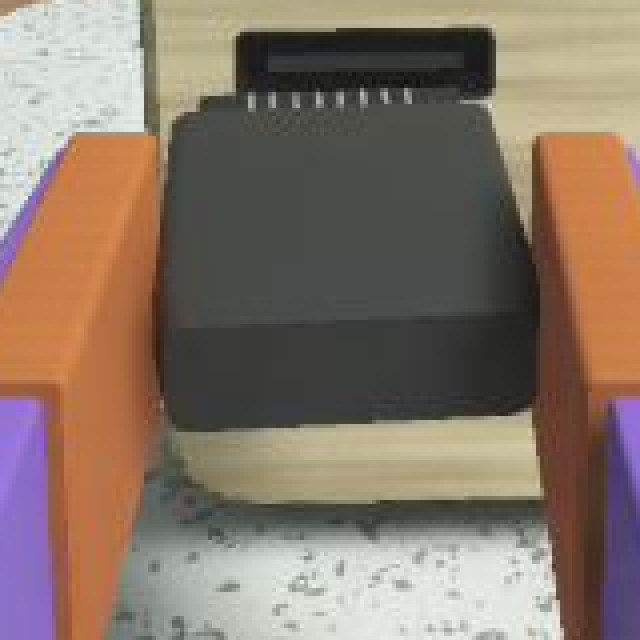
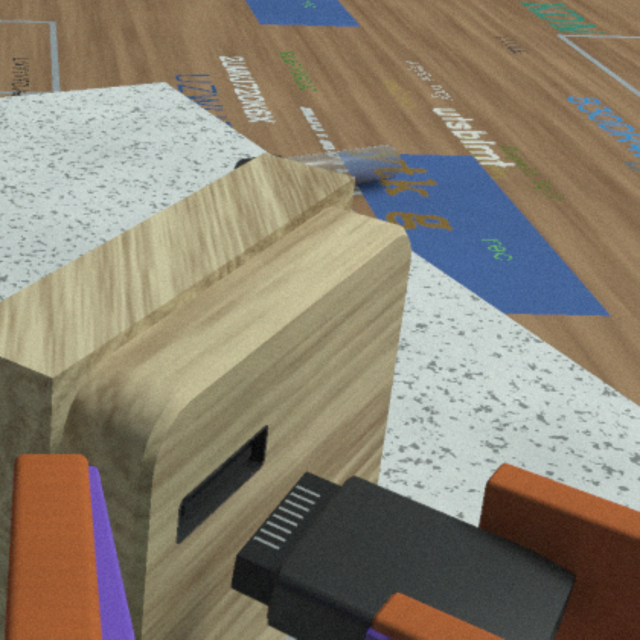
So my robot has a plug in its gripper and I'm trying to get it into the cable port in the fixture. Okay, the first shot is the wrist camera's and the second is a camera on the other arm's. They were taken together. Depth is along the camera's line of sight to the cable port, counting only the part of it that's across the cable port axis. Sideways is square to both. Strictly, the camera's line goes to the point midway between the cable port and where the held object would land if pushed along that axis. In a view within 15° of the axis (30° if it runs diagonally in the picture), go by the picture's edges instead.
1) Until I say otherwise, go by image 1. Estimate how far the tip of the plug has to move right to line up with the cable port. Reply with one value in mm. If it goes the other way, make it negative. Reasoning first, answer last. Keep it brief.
Leading end at (329, 118), cable port at (364, 65)
Gap along the axis ≈ 9.2 mm
Pushed straight in, it lands at (331, 79)
Its miss has a component of 32.6 px left
Scale that way ≈ 10.13 px/mm
Offset = 32.6 / 10.13 = 3.2 mm
Answer: 3.2
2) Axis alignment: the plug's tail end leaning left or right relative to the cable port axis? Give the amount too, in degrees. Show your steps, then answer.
Leading end at (329, 118)
30 mm back along its center line: (346, 306)
If it were straight, that would be at (318, 282)
The difference has a component of 29.0 px right
At about 13.32 px/mm, that's 29.0 / 13.32 = 2.2 mm
Its tail end leans asin(2.2 / 30) = 4° that way, so its leading end points left
Answer: Right, 4°
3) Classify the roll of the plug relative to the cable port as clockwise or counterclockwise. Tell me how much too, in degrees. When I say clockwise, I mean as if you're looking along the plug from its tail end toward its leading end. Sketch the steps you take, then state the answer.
Across its leading end, its midline runs from (200, 123) to (456, 113)
Matched to the cable port, that would run from (200, 124) to (456, 112)
So it's rolled about 1° clockwise
Answer: Clockwise, 1°
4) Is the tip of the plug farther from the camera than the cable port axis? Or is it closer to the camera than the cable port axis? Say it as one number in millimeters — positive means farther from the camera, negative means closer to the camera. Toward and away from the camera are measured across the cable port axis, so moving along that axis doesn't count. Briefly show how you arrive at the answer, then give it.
Image 1: leading end at (329, 118), cable port at (364, 65)
Image 2: leading end at (269, 526), cable port at (224, 482)
Let g be the gap along the axis, d the offset away from image 1's camera, and s the offset to the right in image 1
s ≈ -3.2 mm
In image 1 it looks 4.9 mm out along the axis: 0.37 g + 0.93 d + 0.02 s = 4.9
In image 2 it looks 8.0 mm out along the axis: 0.93 g + 0.21 d + 0.31 s = 8.0
Solving: g = 9.3 mm, d = 1.6 mm
Answer: 1.6
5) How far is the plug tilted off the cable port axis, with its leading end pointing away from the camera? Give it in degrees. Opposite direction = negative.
-4
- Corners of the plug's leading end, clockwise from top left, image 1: (199, 94), (456, 85), (455, 141), (201, 151)
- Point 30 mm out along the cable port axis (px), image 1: (362, 206)
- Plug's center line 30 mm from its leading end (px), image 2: (483, 623)
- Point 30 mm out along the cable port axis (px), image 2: (422, 567)
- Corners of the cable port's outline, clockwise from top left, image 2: (181, 503), (266, 426), (262, 463), (178, 542)
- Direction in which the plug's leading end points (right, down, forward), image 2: [-0.83, -0.29, 0.47]
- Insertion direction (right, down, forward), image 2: [-0.80, -0.25, 0.55]
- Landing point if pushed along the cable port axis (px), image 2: (211, 501)
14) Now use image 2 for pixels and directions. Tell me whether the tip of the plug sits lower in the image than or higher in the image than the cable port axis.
Lower
